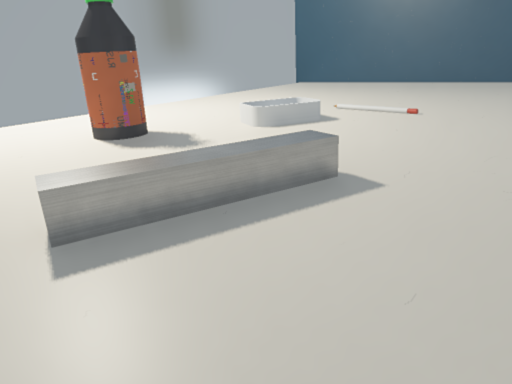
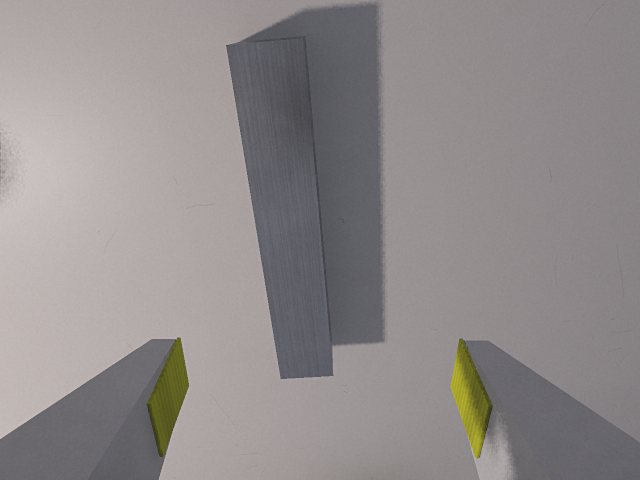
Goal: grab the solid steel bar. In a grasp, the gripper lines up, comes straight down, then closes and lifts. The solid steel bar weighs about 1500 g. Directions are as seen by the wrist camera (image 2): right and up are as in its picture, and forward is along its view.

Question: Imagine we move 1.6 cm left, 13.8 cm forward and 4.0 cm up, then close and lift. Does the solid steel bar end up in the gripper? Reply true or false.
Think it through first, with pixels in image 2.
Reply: Open fingertips: [231, 223] and [349, 224]
Their height above the table: 0.8 cm
Way in: clear.
The fingers overlap it by 2.3 cm from their tips.
Width at the pads: 3.3 cm
Once gripped, the pads press on it about 5° from head-on.
Weight: about 1500 g
Center of mass: [291, 229], 0.0 cm horizontally from the middle of where it's gripped
The pads can hold that.
Answer: true
